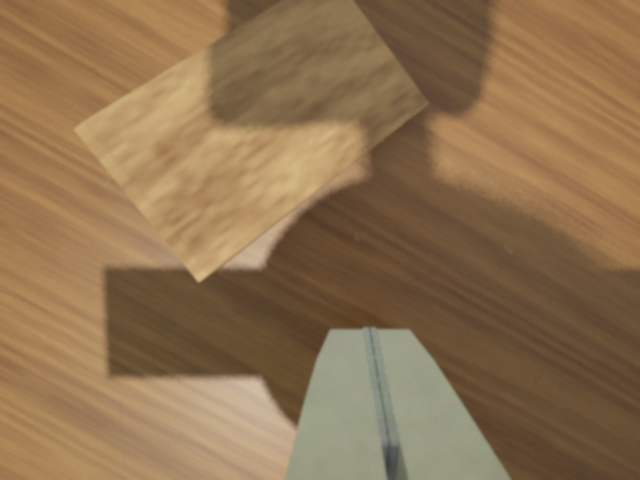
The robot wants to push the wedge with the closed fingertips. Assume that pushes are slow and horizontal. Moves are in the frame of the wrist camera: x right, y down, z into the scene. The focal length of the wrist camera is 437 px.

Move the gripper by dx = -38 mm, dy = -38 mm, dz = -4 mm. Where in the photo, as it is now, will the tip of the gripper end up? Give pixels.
[178, 157]

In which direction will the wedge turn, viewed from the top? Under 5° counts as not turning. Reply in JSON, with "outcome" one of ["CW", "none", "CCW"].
{"outcome": "CW"}
